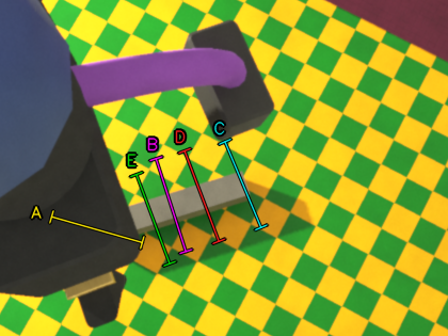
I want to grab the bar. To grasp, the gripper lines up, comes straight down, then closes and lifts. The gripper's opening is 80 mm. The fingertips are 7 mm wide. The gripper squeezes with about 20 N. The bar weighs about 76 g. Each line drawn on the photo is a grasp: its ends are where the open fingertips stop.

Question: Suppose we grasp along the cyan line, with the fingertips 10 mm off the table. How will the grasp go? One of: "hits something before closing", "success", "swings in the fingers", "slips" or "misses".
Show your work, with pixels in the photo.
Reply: Open fingertips: (224, 141) and (261, 227)
Way in: clear.
The fingers overlap it by 21 mm from their tips.
Width at the pads: 20 mm
Once gripped, the pads press on it head-on.
Weight: about 76 g
Center of mass: (171, 208), 64 mm horizontally from the middle of where it's gripped
The pads can hold that.
Answer: success
